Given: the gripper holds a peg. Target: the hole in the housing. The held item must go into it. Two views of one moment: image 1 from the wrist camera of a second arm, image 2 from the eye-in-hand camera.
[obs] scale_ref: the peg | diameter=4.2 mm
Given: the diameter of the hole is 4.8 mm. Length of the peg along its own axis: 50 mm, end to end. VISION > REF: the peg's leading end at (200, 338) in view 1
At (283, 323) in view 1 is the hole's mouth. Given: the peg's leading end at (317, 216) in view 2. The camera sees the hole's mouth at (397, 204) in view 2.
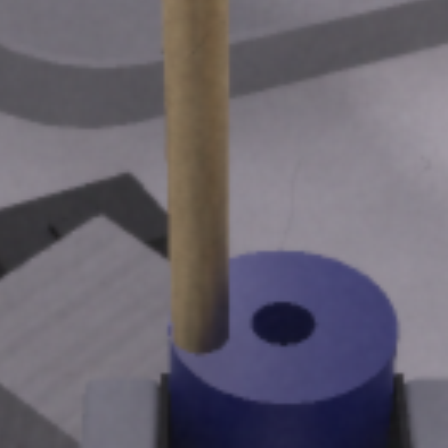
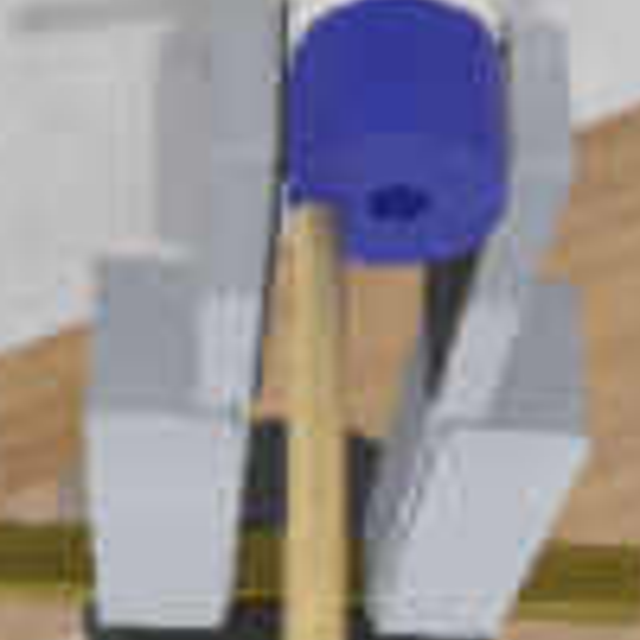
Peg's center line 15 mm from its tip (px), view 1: (198, 175)
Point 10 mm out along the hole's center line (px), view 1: (286, 219)
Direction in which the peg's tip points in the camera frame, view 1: [0.01, 0.73, 0.68]
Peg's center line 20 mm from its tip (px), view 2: (316, 437)
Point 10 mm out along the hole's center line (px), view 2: (400, 313)
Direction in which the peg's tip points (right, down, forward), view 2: [0.01, -0.93, 0.37]
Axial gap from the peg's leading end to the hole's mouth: 0.2 mm
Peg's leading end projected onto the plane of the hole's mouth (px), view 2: (317, 214)
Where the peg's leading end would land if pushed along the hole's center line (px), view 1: (200, 340)
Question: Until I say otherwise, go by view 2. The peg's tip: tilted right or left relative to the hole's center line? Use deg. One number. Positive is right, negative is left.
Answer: 0.4
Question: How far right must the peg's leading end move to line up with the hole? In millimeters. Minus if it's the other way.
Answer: 6.3
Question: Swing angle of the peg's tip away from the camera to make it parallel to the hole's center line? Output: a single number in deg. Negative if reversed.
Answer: -0.7
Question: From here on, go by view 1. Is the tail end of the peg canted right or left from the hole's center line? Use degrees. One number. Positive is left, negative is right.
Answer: 0.5
